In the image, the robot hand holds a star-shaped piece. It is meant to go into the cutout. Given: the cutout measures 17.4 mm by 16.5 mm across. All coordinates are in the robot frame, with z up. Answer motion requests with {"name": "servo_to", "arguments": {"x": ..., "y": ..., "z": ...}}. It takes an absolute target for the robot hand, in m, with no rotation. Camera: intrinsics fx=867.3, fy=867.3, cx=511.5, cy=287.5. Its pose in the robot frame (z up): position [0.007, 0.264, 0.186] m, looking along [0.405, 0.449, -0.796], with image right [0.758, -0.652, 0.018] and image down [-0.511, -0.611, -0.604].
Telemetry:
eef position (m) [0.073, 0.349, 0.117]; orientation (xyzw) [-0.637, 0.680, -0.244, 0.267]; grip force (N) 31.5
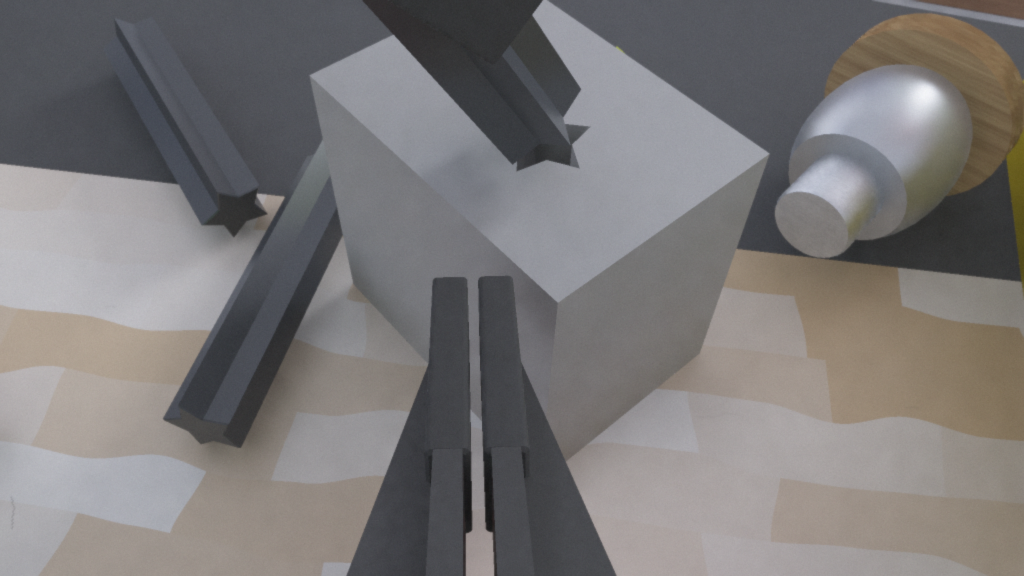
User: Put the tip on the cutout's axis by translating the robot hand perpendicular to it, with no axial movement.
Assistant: {"name": "servo_to", "arguments": {"x": 0.075, "y": 0.349, "z": 0.117}}
